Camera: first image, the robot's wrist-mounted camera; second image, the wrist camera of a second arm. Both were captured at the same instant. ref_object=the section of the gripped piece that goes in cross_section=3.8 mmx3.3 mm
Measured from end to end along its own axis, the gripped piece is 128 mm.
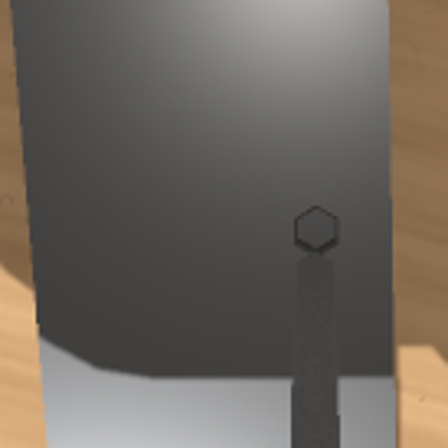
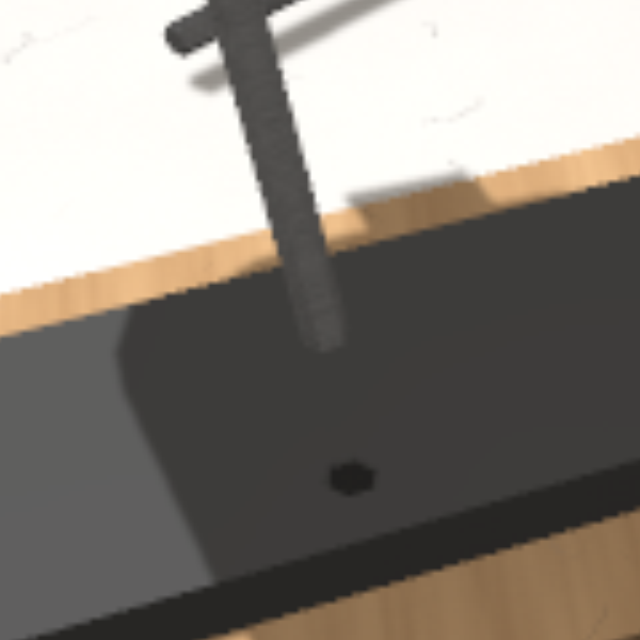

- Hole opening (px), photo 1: [316, 231]
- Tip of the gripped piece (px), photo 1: [315, 270]
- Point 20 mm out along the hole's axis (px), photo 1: [318, 258]
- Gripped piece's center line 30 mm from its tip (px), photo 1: [315, 390]
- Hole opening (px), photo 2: [350, 475]
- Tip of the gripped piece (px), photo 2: [326, 337]
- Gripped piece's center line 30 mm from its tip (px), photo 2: [243, 33]
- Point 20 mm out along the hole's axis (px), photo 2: [347, 287]
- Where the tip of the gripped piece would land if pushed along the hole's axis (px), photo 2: [330, 479]
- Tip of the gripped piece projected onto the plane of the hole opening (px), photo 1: [314, 249]
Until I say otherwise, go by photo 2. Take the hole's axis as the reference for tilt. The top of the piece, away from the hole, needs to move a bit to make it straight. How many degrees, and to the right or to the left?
10° to the right
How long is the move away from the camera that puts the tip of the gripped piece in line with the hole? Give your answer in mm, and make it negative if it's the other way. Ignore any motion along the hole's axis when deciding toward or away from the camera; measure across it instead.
+0.4
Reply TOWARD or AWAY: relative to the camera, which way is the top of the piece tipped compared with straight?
TOWARD
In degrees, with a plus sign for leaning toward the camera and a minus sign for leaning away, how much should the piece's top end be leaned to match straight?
-3°
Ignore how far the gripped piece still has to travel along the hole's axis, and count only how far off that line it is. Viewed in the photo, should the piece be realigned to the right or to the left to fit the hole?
Right
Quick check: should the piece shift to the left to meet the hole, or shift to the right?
It should shift to the right.
